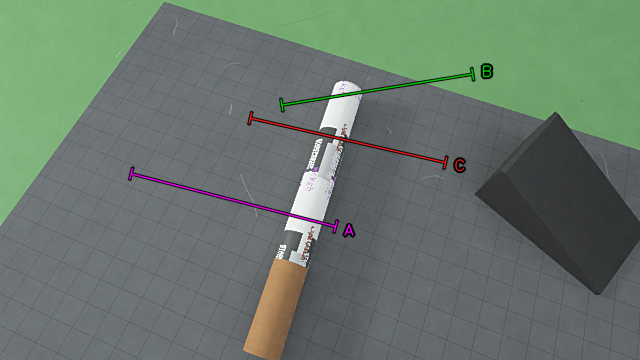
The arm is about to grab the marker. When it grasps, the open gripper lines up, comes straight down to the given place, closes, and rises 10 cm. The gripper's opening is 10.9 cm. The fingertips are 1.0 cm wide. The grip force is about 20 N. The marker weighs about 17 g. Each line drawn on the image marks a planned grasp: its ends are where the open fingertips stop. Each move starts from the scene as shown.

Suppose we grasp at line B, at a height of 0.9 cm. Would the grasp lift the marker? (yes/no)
no

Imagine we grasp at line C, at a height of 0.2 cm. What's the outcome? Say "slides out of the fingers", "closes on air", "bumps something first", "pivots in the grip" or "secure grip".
secure grip
